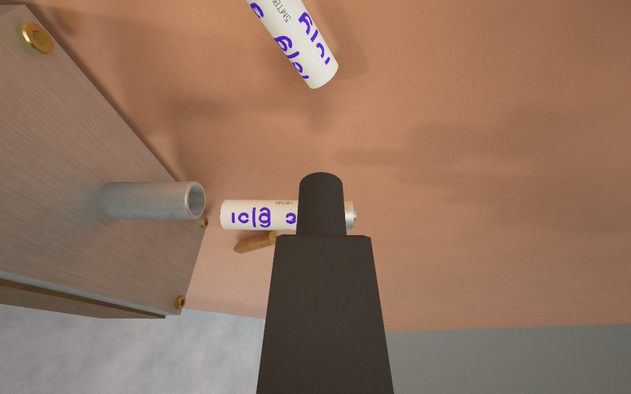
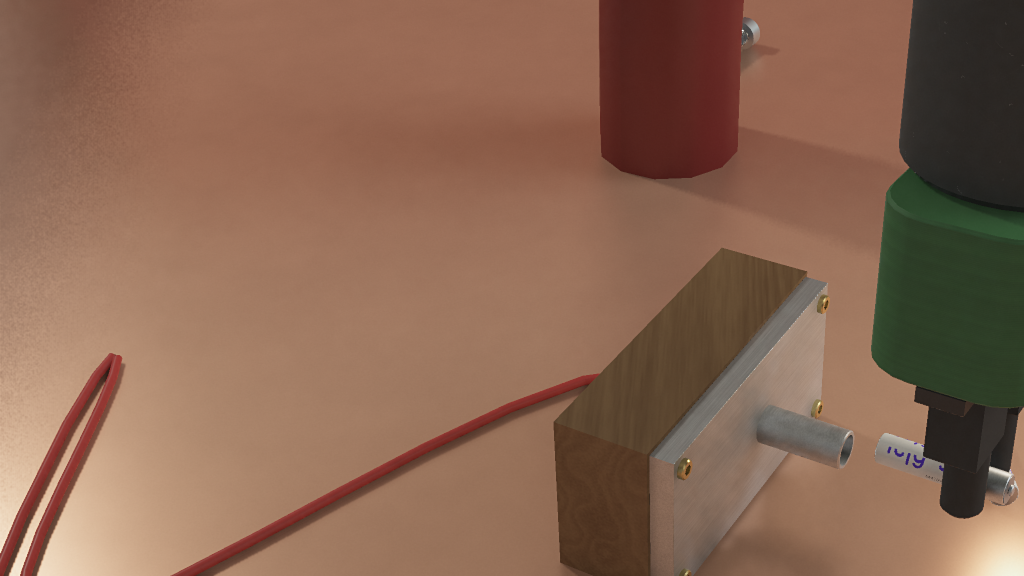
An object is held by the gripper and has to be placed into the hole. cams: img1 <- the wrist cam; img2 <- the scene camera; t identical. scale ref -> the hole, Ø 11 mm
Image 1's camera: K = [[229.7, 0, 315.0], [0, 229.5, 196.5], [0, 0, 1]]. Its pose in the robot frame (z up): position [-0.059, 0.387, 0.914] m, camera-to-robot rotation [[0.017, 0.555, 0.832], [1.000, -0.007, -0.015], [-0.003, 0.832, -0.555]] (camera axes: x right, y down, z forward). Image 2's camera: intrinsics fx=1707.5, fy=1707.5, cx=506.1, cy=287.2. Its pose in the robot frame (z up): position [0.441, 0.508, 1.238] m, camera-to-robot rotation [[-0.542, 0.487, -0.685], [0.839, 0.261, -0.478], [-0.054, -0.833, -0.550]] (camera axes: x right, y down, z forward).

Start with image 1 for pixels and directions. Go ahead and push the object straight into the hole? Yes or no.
No. Shift the object 5.1 mm toward the top of the picture and 3.0 mm away from the viewer. Then guide it straight in.
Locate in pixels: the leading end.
(225,214)
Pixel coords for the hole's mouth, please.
(196,200)
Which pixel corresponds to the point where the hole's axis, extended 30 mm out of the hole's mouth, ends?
(279,199)
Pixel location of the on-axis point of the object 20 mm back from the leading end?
(282,215)
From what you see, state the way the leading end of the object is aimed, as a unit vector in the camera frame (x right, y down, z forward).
[-1.00, -0.01, 0.01]
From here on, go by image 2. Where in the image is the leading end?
(880,447)
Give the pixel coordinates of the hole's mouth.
(846,450)
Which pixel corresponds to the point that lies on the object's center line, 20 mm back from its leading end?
(937,466)
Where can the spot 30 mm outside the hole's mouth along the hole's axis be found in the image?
(931,478)
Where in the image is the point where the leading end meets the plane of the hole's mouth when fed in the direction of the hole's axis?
(847,436)
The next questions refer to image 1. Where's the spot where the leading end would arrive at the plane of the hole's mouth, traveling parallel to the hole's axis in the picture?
(192,214)
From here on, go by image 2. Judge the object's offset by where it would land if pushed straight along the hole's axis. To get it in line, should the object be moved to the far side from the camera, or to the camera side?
To the far side from the camera, 3.9 mm.
